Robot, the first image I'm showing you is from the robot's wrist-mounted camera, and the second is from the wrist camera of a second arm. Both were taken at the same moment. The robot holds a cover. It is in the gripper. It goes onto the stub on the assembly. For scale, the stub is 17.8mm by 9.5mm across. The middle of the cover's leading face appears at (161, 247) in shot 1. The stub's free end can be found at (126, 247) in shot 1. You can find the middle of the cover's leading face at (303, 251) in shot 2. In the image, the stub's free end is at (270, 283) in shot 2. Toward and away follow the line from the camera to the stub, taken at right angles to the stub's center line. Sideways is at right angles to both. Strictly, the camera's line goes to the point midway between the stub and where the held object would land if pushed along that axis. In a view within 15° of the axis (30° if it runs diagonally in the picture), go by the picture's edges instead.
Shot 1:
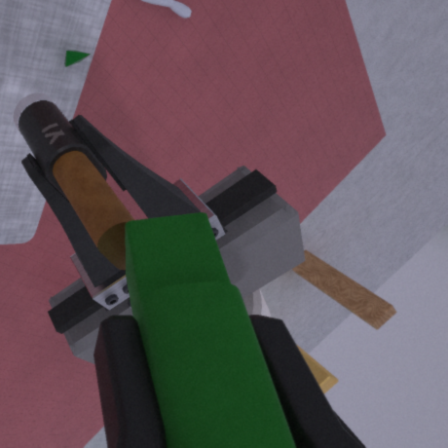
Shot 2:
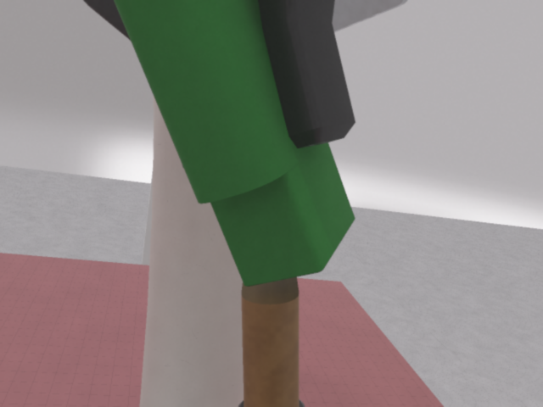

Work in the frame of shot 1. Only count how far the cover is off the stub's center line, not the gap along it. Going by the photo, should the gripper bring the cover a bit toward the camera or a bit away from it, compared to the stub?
A bit away from the camera, 1.5 mm.
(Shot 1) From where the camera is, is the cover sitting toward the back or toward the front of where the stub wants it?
front
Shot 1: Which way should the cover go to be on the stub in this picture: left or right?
left
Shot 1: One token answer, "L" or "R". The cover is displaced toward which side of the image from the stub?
R
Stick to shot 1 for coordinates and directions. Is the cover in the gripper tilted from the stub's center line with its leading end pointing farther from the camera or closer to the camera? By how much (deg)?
1° closer
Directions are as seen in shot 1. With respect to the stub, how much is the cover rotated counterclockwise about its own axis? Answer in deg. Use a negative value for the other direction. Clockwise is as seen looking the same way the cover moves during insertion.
-23
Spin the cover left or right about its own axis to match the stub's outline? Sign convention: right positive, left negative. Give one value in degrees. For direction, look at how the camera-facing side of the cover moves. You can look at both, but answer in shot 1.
-23
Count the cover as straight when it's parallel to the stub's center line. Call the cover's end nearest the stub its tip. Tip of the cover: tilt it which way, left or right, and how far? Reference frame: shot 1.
20° to the left
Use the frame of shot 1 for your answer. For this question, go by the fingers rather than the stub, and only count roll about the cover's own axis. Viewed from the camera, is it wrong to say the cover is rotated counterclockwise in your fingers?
No
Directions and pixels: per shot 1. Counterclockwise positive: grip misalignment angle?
+12°
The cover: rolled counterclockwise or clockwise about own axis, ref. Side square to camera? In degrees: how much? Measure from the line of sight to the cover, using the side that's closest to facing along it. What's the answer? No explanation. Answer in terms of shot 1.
10° clockwise
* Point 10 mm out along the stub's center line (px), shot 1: (150, 283)
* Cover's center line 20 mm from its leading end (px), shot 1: (186, 348)
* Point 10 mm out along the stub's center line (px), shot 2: (269, 227)
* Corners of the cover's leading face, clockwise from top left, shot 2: (289, 234), (357, 218), (323, 272), (242, 288)
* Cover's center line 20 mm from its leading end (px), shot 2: (262, 141)
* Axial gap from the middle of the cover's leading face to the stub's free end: 0.54 cm
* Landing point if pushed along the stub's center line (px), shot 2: (303, 280)
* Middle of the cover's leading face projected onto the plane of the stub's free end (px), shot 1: (147, 228)
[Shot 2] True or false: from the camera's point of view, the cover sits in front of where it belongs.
False
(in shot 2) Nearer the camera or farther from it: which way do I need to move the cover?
Nearer the camera.
